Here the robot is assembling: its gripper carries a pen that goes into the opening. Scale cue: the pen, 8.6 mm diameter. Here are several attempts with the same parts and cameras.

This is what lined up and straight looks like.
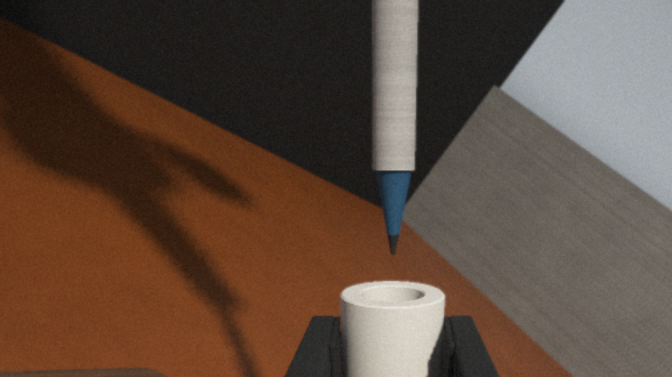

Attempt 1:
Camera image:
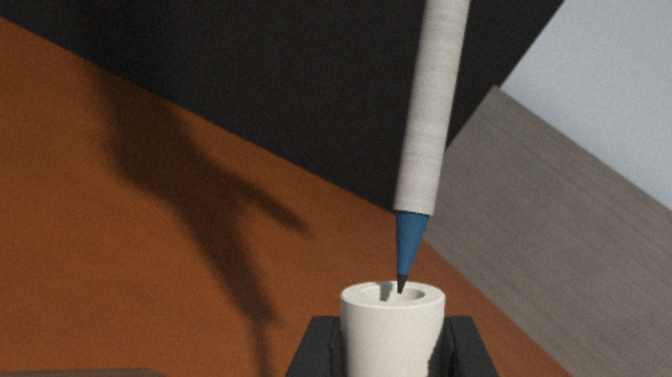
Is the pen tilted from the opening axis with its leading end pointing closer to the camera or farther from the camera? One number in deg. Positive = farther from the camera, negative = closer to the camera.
-9

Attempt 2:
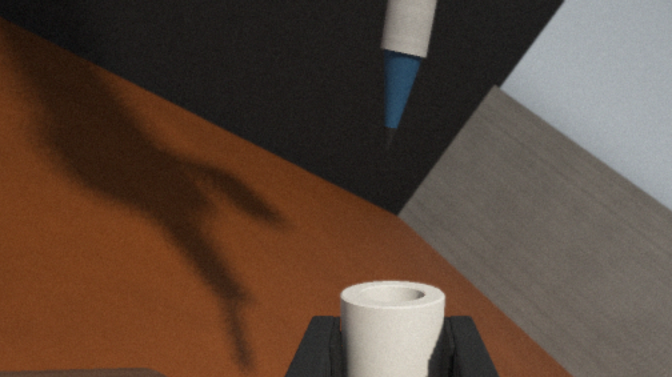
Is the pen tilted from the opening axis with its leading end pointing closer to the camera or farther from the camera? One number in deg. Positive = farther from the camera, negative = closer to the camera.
7

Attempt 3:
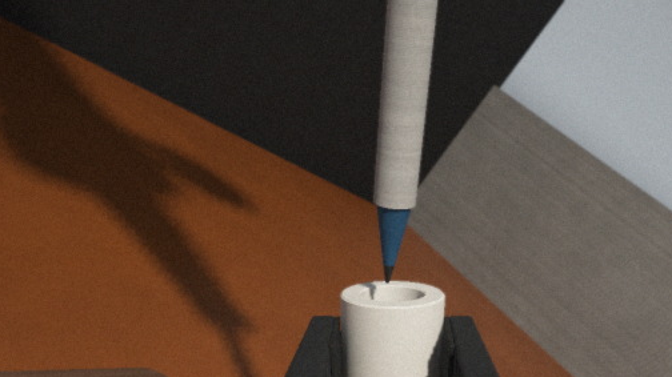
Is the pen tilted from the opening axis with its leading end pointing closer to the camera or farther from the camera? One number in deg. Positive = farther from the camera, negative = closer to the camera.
10

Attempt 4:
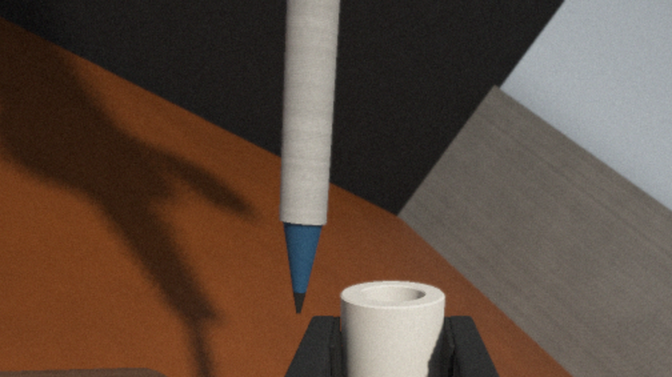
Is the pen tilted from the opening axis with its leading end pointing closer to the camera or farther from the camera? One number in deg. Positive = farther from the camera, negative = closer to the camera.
-2

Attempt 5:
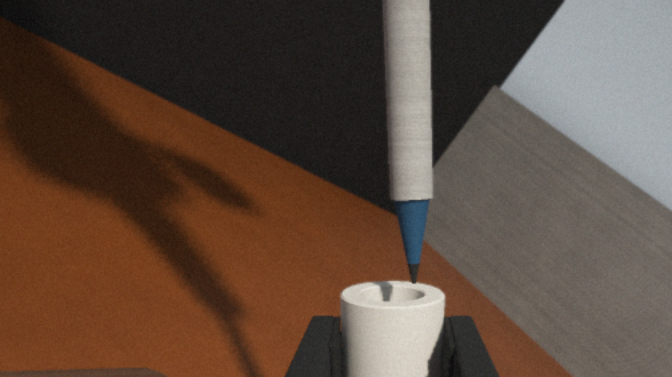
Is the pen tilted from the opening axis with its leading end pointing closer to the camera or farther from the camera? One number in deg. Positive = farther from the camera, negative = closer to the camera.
-2

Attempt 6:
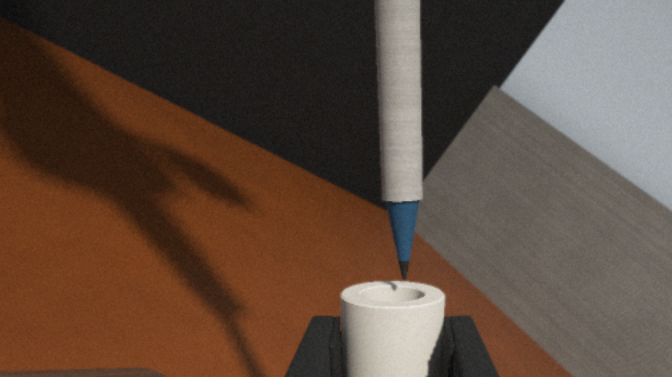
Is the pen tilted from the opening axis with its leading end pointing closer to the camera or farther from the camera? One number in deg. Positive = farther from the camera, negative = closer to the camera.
1

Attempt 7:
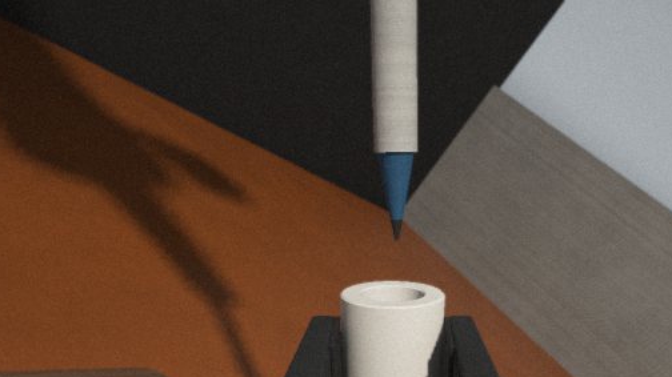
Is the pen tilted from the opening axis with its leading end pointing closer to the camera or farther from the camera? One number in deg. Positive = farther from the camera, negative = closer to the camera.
-1
